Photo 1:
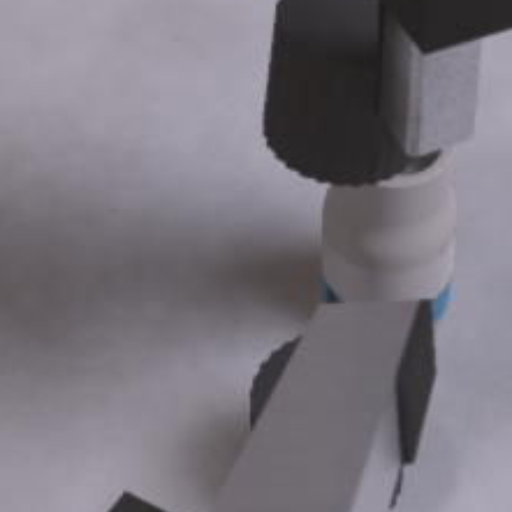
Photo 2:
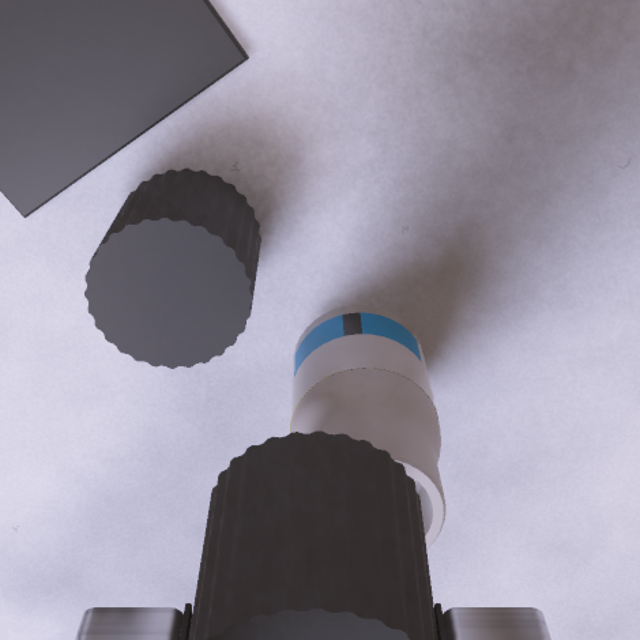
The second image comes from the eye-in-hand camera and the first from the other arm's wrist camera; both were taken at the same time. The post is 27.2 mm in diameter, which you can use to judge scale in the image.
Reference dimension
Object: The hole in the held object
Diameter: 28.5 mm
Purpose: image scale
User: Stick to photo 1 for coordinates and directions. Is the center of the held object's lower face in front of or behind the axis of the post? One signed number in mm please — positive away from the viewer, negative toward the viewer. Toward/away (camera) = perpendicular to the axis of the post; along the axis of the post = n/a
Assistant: -17.3
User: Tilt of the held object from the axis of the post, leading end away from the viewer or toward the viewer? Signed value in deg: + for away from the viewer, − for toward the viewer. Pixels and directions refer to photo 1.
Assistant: -2
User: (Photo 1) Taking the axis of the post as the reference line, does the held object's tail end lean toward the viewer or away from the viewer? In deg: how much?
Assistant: 2 degrees away
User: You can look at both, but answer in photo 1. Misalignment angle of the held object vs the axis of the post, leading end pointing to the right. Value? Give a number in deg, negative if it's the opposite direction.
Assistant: -6
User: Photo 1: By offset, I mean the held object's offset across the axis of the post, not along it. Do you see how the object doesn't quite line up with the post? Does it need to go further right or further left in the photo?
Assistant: It needs to go further right.
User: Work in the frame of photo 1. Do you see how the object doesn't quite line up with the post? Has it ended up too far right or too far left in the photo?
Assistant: It's ended up too far left.
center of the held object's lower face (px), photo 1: (342, 131)
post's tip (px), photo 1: (393, 141)
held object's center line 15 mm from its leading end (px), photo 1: (351, 74)
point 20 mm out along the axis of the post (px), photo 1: (396, 74)
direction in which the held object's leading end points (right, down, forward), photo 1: [-0.20, 0.79, 0.58]
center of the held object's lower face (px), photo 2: (315, 510)
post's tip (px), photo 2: (372, 515)
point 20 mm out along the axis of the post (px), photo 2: (380, 599)
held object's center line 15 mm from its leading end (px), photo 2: (314, 592)
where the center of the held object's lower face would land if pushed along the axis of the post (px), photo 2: (314, 436)
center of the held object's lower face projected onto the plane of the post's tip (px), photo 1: (341, 197)
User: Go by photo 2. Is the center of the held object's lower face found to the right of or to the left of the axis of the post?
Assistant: left
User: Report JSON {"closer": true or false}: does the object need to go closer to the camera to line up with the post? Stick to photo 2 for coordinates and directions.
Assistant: {"closer": false}
